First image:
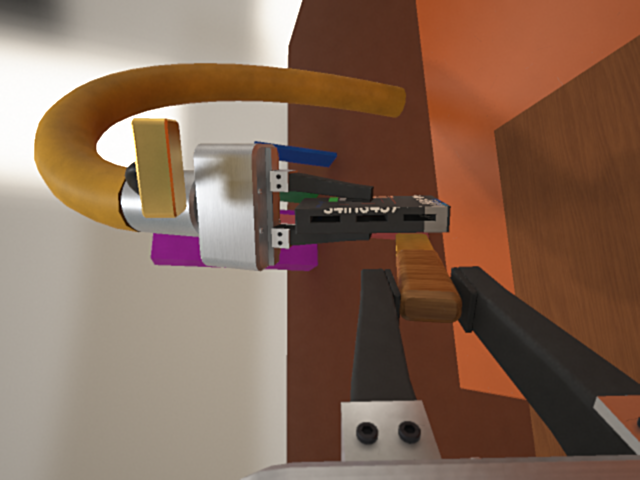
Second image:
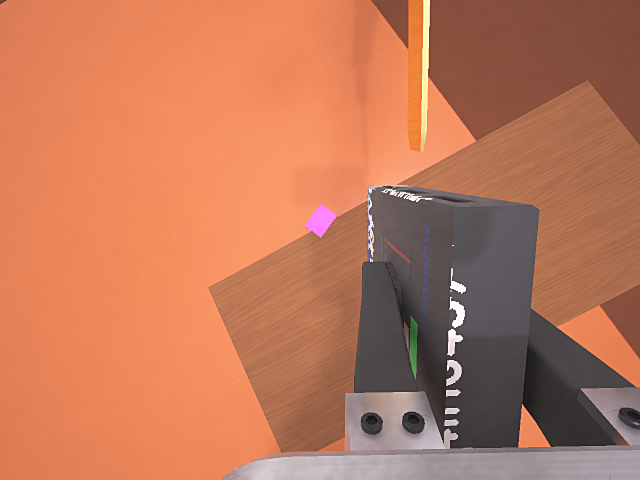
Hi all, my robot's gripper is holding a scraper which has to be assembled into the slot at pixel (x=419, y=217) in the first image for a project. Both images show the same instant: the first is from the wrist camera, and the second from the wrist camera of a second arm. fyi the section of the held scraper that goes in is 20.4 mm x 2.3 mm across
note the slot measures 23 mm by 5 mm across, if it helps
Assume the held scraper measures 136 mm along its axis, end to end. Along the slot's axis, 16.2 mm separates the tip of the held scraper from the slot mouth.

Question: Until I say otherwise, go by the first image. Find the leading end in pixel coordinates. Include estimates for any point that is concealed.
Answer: x=410, y=234
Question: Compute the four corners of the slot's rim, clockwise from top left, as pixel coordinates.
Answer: x=403, y=214, x=435, y=214, x=435, y=220, x=403, y=221
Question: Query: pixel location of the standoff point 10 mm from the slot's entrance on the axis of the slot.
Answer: x=422, y=220
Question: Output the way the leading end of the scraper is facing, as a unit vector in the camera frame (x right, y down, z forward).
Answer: [0.19, -0.20, 0.96]
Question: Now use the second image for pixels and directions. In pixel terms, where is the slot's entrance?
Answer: x=391, y=187
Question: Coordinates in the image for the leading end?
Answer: x=416, y=150
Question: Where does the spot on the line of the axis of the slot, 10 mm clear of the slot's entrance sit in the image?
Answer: x=392, y=165
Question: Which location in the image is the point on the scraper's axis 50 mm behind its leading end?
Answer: x=418, y=23
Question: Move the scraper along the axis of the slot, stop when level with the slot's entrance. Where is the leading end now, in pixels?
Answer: x=415, y=187
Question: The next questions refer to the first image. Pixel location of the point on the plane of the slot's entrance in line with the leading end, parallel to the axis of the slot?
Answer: x=406, y=229
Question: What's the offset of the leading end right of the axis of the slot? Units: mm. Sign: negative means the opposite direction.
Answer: -8.8
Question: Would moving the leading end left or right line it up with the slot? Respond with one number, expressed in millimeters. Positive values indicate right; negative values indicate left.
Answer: 8.8
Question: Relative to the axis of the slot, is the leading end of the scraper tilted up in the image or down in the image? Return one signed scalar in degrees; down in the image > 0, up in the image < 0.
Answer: 2
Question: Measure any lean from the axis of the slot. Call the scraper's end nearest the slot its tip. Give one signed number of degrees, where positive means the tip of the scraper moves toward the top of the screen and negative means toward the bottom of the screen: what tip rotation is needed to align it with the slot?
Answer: 2
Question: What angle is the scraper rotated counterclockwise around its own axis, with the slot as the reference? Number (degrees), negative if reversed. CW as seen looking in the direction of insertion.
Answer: 0
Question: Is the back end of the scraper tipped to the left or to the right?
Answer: left
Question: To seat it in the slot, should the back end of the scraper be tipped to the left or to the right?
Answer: right
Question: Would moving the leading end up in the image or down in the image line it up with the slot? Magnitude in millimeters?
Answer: up, 8.8 mm
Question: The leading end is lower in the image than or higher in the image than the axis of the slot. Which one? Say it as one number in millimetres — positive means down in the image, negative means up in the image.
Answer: 8.8
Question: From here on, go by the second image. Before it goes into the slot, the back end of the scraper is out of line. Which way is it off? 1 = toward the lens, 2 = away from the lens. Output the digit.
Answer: 1
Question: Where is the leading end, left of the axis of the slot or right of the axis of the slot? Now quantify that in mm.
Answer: right, 10.6 mm
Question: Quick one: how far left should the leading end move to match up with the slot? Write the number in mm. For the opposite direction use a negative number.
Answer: 10.6
